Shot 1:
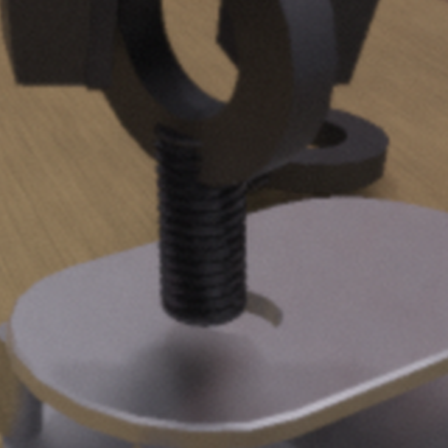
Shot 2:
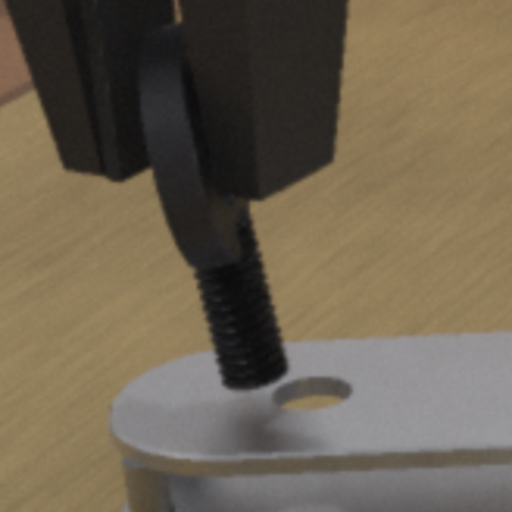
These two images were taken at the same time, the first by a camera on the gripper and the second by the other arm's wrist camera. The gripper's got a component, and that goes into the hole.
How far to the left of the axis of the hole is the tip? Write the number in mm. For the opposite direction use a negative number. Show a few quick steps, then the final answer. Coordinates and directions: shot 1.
Tip at (203, 305), hole at (233, 310)
Gap along the axis ≈ 3.0 mm
Pushed straight in, it lands at (200, 332)
Its miss has a component of 30.6 px to the left
Scale that way ≈ 10.86 px/mm
Offset = 30.6 / 10.86 = 2.8 mm
=> 2.8
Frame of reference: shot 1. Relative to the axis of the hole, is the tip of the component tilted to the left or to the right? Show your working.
Tip at (203, 305)
20 mm back along its center line: (199, 108)
If it were straight, that would be at (224, 102)
The difference has a component of 24.3 px to the left
At about 11.89 px/mm, that's 24.3 / 11.89 = 2.0 mm
Its upper end leans asin(2.0 / 20) = 6° that way, so its tip points to the right
=> right
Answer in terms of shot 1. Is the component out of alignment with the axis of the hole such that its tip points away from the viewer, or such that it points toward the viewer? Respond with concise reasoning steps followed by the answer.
If it were straight, the component would be seen about 62° from end-on
It's seen about 57° from end-on
Its upper end leans 62 - 57 = 5° toward the viewer, so its tip points away from the viewer
=> away
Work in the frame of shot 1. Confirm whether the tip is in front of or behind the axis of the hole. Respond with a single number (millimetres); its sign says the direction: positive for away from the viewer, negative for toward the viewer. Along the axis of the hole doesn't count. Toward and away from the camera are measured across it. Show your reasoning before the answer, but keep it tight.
Shot 1: tip at (203, 305), hole at (233, 310)
Shot 2: tip at (256, 377), hole at (311, 393)
Let g be the gap along the axis, d the offset away from shot 1's camera, and s the offset to the right in shot 1
s ≈ -2.8 mm
In shot 1 it looks 0.1 mm out along the axis: 0.88 g + 0.47 d + 0.01 s = 0.1
In shot 2 it looks -5.9 mm across the axis (right is positive): 0.82 d + 0.57 s = -5.9
Solving: g = 2.9 mm, d = -5.2 mm
=> -5.2
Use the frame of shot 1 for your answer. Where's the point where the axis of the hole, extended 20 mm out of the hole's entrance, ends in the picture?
(256, 117)
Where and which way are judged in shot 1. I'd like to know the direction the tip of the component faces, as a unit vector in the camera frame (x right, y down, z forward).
[0.12, 0.90, 0.43]
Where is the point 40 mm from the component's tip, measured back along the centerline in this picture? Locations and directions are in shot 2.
(167, 29)
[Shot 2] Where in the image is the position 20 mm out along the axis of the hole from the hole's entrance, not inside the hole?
(293, 224)
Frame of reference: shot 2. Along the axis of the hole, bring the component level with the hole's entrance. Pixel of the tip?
(259, 401)
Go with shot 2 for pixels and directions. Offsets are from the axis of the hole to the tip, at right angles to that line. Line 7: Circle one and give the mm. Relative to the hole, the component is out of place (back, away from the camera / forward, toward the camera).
Forward, toward the camera, 0.6 mm
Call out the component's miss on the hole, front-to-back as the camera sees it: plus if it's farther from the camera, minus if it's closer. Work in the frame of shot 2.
-0.6 mm
